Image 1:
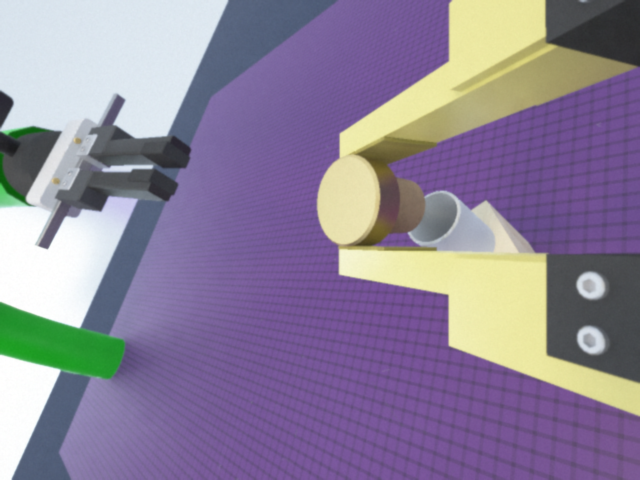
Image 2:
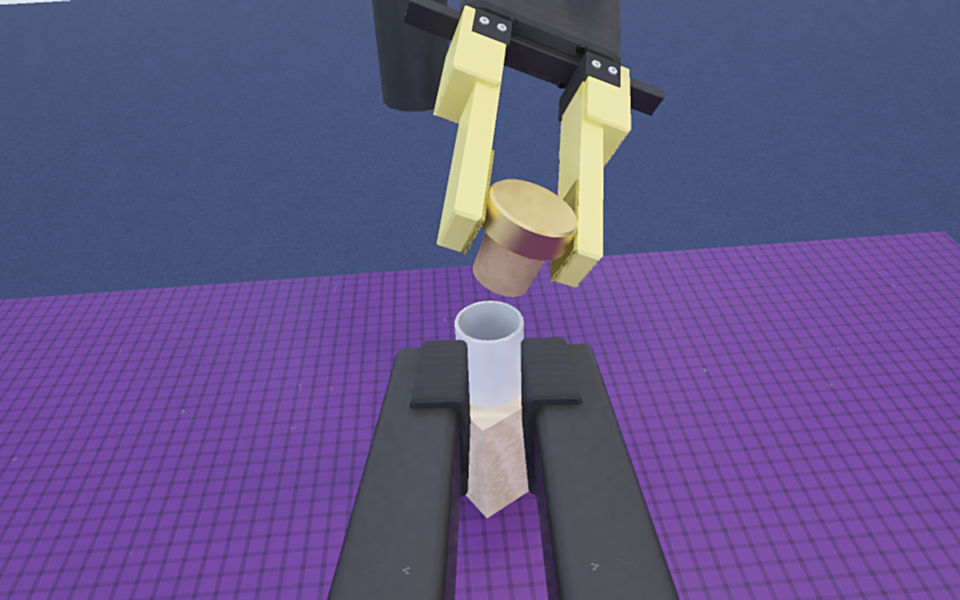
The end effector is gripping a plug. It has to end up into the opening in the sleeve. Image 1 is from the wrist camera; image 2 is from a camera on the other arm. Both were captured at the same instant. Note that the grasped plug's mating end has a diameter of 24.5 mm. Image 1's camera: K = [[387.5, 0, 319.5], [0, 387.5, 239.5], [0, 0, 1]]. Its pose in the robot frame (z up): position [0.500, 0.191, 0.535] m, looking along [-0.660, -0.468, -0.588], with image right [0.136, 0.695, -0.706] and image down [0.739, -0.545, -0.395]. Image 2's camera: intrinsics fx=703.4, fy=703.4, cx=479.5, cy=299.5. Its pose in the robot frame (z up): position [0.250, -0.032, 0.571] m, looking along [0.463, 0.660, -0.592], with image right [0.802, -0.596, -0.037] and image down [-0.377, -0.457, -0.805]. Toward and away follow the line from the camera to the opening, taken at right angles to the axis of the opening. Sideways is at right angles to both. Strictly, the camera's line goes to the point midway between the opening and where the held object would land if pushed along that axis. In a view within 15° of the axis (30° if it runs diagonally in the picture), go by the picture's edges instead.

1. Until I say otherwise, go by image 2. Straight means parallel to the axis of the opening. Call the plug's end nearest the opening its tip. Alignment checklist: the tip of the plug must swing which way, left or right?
right
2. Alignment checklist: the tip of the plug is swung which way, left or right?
left
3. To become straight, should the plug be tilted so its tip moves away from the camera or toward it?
It should be tilted so its tip moves toward the camera.
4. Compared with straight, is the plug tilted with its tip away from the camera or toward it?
It's tilted with its tip away from the camera.
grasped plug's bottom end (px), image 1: (403, 206)
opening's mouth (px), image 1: (432, 217)
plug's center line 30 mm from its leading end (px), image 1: (351, 201)
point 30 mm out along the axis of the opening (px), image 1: (393, 186)
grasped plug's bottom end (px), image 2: (500, 277)
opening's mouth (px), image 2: (489, 320)
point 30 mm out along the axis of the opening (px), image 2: (486, 258)
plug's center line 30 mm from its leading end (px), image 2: (531, 213)
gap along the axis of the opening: 21 mm
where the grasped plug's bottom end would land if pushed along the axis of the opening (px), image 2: (501, 320)
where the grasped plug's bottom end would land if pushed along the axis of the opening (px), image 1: (429, 227)
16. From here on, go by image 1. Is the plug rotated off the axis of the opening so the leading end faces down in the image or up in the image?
up
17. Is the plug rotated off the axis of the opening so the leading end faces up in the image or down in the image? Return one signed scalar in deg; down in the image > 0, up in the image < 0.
-20
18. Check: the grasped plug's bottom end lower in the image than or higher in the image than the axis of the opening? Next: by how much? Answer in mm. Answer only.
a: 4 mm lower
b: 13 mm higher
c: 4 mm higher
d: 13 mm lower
a
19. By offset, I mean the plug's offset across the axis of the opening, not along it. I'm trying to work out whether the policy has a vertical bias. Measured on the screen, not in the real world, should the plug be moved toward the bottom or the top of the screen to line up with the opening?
Top
